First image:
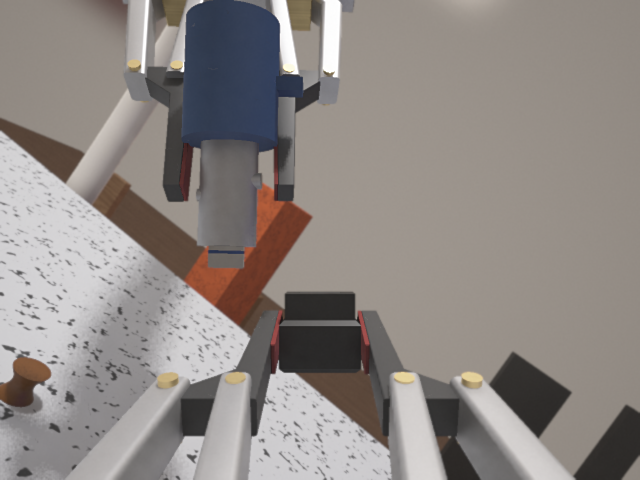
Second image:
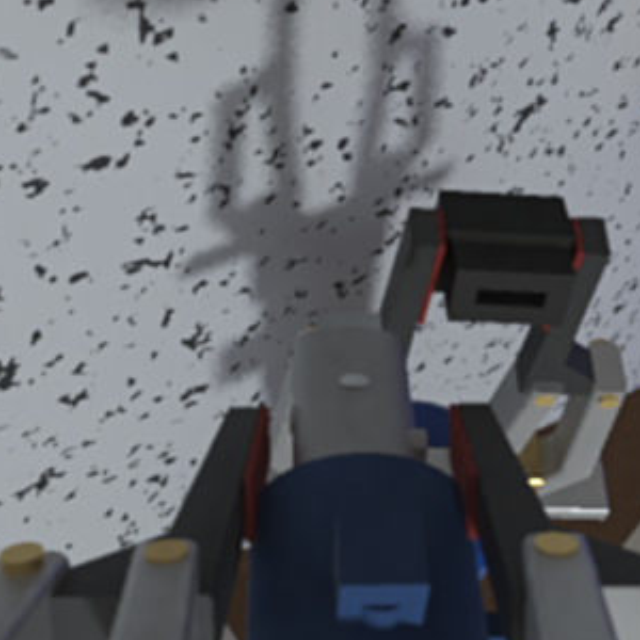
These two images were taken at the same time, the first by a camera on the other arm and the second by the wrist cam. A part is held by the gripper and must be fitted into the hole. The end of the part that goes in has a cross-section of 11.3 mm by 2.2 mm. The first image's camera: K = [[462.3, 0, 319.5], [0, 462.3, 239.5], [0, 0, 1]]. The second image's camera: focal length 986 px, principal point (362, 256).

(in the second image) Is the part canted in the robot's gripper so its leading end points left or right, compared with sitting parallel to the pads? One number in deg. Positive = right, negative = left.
-2
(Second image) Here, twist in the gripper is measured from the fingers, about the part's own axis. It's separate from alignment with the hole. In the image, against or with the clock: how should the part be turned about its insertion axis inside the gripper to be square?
against the clock
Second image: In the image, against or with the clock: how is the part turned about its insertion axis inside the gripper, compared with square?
with the clock
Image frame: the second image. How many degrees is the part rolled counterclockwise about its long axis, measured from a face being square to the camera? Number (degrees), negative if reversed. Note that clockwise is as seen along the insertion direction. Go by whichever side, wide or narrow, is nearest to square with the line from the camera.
-6
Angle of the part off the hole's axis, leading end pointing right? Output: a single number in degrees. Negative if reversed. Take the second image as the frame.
-1
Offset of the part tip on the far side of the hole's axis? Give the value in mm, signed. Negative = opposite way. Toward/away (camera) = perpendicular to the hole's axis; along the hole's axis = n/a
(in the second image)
-8.0
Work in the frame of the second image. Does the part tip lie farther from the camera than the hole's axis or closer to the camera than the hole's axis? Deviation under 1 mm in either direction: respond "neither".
closer
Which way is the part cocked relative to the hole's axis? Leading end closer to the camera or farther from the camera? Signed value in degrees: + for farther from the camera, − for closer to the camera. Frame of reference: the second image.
-1
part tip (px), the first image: (225, 267)
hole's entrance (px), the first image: (319, 292)
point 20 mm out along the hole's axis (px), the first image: (319, 230)
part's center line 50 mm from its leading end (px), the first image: (230, 116)
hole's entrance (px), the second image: (510, 299)
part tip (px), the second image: (347, 316)
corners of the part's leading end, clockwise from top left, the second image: (316, 311), (378, 312), (377, 321), (316, 320)
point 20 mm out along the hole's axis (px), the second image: (528, 378)
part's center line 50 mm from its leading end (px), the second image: (363, 570)
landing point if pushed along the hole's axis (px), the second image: (346, 286)
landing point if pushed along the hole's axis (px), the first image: (225, 292)
